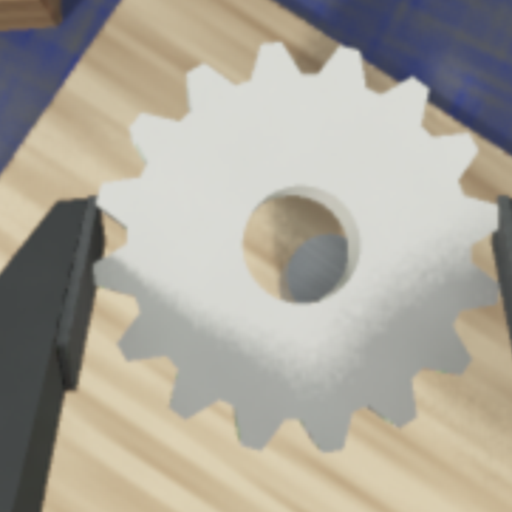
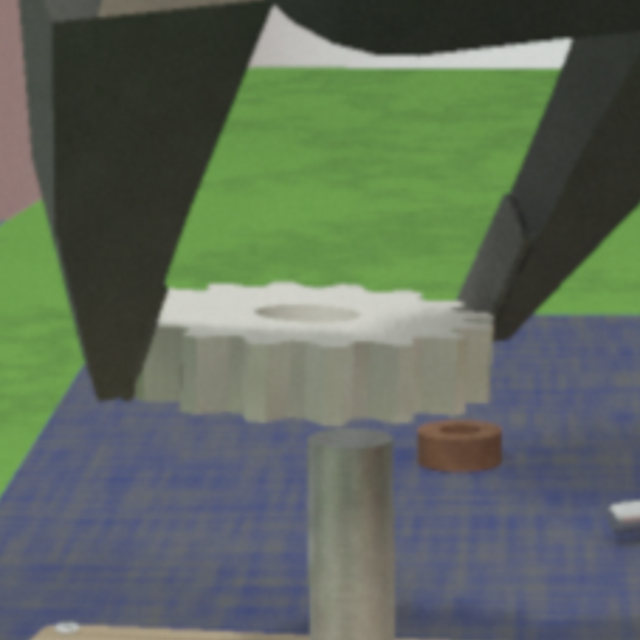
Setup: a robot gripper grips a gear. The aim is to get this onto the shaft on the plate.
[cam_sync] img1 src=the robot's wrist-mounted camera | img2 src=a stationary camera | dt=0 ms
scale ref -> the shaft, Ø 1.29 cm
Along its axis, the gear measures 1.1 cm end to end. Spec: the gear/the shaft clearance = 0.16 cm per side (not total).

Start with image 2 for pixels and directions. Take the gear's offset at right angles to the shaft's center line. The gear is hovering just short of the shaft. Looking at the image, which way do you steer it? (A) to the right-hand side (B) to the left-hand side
A

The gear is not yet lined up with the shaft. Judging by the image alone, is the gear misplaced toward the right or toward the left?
Toward the left

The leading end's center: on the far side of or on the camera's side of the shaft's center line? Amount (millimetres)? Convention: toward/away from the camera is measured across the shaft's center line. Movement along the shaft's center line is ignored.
far side, 1 mm

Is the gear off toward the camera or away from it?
away

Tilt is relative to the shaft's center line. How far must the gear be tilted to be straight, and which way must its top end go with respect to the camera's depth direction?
2 degrees, top end toward the camera

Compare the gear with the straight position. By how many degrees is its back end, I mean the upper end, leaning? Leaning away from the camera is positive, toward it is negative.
+2°

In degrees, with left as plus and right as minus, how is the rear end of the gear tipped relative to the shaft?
-3°

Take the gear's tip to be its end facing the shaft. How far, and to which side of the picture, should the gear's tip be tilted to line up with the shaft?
3° to the right
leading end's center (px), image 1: (293, 250)
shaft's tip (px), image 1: (329, 276)
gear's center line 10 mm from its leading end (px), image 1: (300, 245)
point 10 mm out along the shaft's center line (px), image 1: (335, 273)
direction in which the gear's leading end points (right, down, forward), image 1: [-0.10, 0.10, 0.99]
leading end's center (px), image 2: (304, 387)
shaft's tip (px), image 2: (350, 438)
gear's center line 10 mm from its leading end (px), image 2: (307, 321)
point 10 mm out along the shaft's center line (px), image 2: (349, 373)
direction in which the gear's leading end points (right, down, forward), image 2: [-0.03, 0.99, 0.15]
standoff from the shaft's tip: 8 mm
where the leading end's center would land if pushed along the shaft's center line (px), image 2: (305, 437)
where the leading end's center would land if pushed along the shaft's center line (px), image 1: (291, 253)

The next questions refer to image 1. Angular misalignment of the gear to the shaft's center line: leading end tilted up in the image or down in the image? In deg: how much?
0°
